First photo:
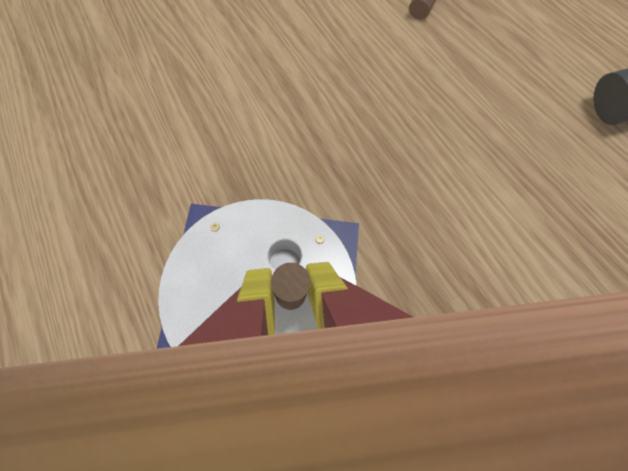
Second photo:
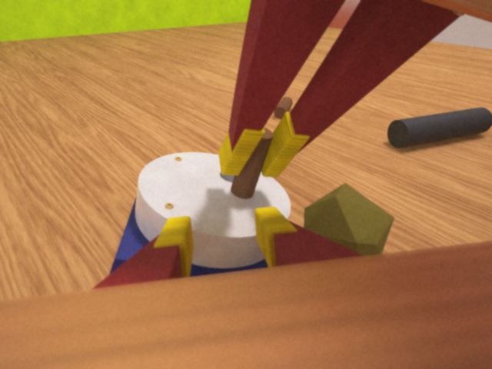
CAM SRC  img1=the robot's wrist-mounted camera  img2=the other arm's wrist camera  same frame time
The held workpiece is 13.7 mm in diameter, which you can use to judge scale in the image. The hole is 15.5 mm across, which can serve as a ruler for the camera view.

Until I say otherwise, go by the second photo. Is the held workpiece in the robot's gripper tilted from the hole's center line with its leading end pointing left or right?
Left

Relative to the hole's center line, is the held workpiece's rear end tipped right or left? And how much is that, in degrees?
Right, 2°

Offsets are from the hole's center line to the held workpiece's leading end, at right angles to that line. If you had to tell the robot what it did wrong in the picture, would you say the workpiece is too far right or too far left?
I'd say it's too far right.

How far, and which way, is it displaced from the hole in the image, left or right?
8 mm right
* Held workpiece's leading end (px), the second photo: [242, 191]
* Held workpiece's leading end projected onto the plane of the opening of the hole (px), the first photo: [290, 294]
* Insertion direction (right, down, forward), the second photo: [-0.23, 0.85, 0.48]
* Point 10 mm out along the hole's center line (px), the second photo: [235, 162]
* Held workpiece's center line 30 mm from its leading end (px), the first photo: [290, 285]
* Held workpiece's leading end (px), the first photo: [290, 294]
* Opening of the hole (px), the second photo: [232, 176]
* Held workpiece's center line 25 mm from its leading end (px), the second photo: [253, 155]
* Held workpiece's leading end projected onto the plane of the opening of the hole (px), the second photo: [241, 192]

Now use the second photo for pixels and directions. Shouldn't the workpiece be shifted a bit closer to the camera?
No

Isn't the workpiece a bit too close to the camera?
Yes
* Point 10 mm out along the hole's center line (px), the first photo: [284, 248]
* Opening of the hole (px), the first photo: [284, 255]

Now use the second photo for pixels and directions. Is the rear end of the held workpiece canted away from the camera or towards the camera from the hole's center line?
Towards
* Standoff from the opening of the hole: 1 mm
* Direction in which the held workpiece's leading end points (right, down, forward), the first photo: [-0.06, 0.26, 0.96]

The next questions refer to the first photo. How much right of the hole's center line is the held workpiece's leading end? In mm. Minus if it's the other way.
+3

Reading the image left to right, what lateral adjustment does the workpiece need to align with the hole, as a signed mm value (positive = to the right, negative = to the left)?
-3 mm
